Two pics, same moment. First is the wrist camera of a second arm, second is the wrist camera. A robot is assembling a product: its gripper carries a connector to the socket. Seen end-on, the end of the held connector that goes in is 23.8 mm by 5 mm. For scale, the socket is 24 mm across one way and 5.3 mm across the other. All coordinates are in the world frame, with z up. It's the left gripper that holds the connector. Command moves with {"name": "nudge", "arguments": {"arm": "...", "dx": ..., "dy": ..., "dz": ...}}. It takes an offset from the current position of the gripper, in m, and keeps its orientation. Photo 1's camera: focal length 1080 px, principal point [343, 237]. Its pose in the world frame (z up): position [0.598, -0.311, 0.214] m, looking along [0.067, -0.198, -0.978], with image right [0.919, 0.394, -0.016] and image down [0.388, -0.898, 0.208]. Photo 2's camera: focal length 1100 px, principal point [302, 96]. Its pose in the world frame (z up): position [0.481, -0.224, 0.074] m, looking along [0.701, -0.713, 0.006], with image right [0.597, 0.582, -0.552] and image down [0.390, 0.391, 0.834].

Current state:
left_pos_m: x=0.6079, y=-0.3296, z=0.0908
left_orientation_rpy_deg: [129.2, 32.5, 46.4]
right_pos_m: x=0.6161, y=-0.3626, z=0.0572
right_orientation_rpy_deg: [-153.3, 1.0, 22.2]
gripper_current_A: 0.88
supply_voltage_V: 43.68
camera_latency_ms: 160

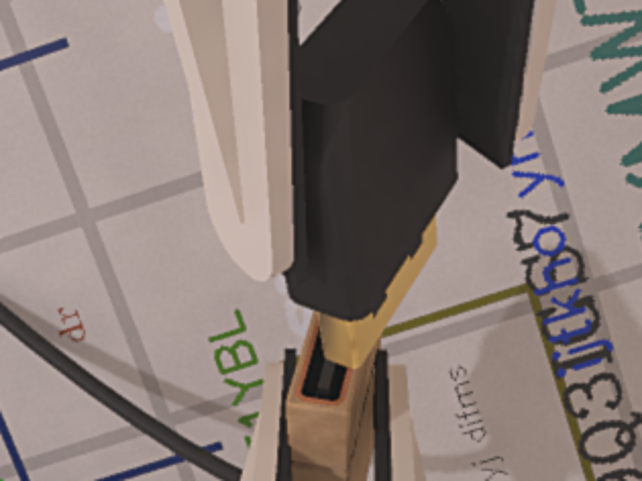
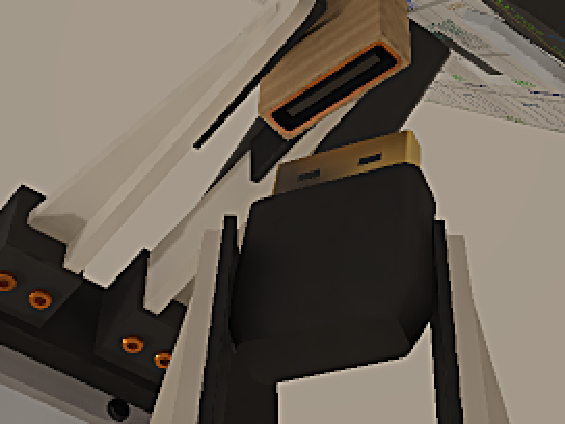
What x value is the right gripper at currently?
0.6161

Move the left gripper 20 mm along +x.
{"name": "nudge", "arguments": {"arm": "left", "dx": 0.0200, "dy": 0.0000, "dz": 0.0000}}

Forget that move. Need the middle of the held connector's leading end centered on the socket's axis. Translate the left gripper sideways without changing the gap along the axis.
{"name": "nudge", "arguments": {"arm": "left", "dx": -0.0062, "dy": -0.0008, "dz": -0.0026}}
